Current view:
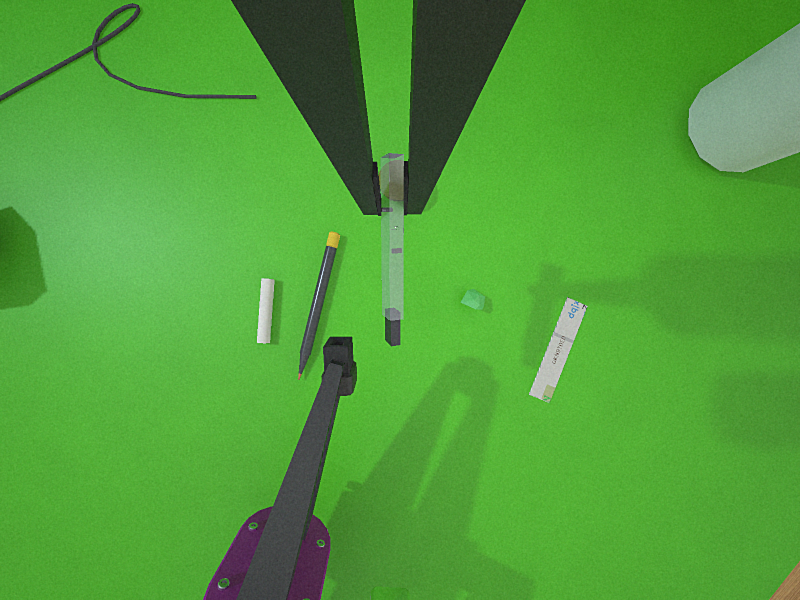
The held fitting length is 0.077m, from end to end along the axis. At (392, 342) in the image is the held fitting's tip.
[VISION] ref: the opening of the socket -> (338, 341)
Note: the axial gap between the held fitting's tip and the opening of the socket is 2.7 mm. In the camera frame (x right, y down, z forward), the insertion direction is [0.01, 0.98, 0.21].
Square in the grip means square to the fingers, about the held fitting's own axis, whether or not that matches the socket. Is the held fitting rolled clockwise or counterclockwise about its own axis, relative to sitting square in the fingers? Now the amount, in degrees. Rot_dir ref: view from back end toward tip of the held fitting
Counterclockwise, 21.9°
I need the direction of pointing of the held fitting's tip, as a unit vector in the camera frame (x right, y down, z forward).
[0.00, 0.97, 0.23]
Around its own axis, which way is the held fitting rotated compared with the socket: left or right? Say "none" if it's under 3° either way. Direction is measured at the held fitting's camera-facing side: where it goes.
Right
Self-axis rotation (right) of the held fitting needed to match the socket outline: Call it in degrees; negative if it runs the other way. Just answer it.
-22.0
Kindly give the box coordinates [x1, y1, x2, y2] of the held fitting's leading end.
[385, 339, 400, 346]
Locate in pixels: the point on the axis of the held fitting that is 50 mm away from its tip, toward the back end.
(392, 227)
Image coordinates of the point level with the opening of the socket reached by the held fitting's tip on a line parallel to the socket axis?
(392, 348)
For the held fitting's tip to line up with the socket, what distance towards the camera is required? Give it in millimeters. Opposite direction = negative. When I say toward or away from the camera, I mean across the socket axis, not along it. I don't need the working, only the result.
-13.3
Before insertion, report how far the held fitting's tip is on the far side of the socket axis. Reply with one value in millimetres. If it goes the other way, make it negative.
-13.3
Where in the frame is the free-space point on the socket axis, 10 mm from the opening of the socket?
(337, 321)
